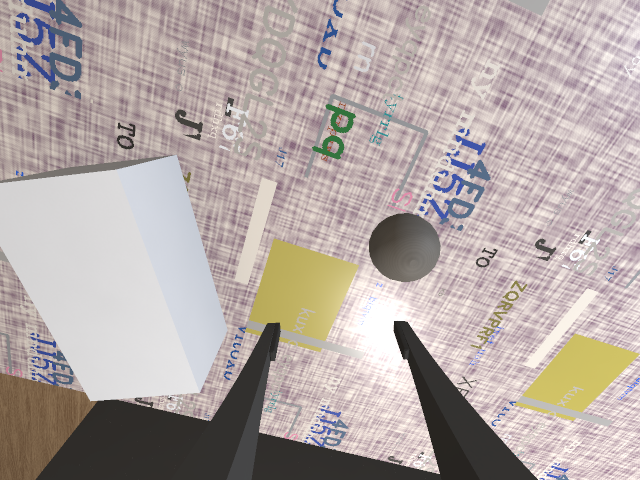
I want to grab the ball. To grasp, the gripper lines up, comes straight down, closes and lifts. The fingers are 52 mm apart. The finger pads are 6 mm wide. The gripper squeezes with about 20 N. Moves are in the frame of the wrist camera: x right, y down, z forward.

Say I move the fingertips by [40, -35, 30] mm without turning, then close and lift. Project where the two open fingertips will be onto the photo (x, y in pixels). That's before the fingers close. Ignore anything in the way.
[357, 249] and [450, 247]

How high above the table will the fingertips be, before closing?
21 mm

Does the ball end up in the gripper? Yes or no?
Yes
